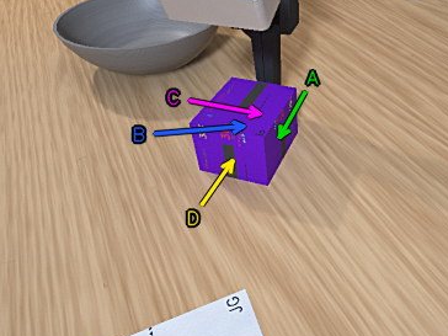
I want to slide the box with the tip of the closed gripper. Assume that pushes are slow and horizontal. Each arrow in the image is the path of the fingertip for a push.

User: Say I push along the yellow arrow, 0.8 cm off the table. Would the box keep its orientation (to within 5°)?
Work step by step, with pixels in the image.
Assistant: The push goes from (202, 204) to (232, 161).
In the image, it goes mostly up.
The center of mass is at (248, 128). Projected to the push's height, it's at (250, 142).
The push's line passes through the center of mass.
Pushing up, through the center of mass, slides it with almost no turn.
Answer: Yes.
